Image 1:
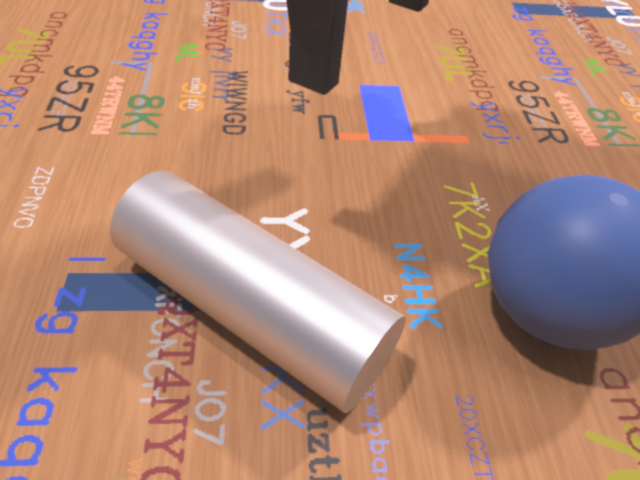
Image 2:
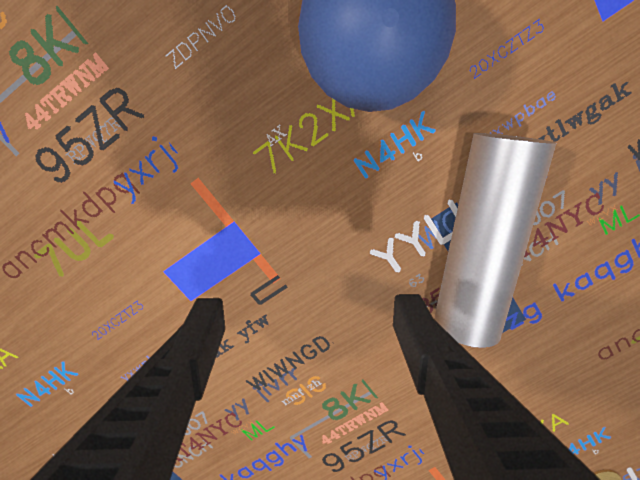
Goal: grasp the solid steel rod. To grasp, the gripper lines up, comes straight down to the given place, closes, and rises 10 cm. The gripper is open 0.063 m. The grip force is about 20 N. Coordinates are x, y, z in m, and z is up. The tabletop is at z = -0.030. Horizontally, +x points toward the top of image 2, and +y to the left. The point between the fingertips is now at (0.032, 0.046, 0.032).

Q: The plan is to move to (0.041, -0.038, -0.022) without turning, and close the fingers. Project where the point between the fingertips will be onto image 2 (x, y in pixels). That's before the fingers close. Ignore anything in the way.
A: (478, 239)

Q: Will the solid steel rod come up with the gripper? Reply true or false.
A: true
